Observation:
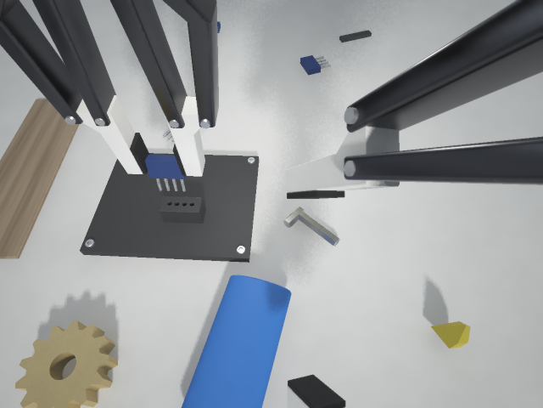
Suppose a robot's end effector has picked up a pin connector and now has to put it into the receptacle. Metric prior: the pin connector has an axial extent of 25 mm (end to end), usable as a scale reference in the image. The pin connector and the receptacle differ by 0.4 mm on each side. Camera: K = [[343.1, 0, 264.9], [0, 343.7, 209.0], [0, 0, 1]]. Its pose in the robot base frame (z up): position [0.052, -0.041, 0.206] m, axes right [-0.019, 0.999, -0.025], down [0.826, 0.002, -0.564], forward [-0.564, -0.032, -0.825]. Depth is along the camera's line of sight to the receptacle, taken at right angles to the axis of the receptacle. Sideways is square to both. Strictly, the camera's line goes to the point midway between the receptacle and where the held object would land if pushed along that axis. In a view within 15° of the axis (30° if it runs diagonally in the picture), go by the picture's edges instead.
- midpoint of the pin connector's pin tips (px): (172, 190)
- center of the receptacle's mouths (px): (180, 203)
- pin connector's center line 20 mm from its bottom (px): (165, 164)
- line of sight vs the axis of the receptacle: 38°
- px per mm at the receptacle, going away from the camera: 1.2
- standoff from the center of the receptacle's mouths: 13.3 mm
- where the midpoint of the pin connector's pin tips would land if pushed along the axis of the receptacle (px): (177, 202)

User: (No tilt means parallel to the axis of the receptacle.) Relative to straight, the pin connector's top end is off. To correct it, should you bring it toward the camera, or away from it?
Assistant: toward

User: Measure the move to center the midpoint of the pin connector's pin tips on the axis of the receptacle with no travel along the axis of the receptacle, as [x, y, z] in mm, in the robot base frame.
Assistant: [1.4, 2.4, 0.0]

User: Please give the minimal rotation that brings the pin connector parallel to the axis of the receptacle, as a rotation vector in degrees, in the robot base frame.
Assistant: [0, 12, 0]

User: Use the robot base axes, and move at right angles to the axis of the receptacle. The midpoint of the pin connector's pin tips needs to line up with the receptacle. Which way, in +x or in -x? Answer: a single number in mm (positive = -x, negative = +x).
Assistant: -1.4

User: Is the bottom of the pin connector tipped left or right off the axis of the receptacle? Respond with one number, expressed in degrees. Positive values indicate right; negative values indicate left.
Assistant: -6

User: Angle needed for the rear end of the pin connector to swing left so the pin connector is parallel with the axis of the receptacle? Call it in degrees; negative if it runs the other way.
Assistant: 6
